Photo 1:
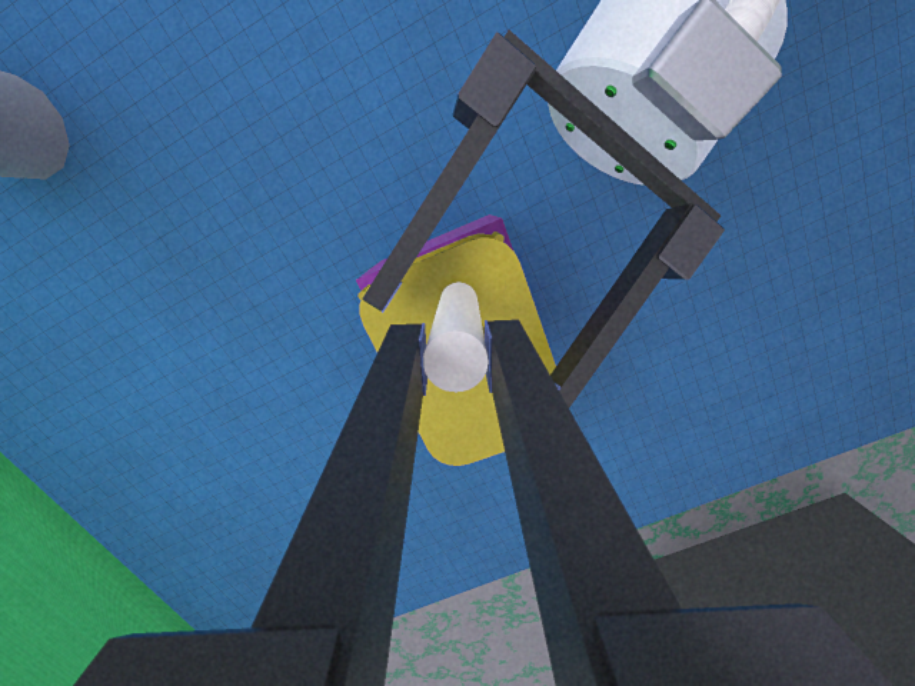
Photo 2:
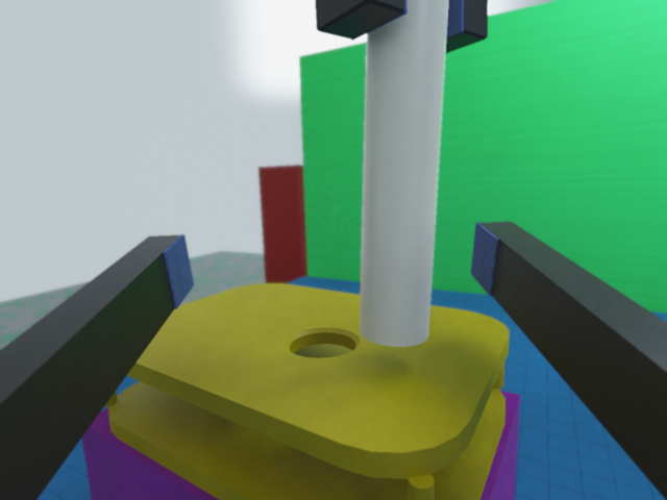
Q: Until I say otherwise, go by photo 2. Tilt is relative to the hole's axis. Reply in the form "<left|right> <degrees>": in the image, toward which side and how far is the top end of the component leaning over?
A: right 2
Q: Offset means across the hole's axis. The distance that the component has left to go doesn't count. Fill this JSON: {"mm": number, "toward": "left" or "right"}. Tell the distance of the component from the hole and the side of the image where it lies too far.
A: {"mm": 21.4, "toward": "right"}
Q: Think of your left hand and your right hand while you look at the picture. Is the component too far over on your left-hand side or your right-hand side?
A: It's too far over on the right-hand side.
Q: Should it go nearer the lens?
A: No
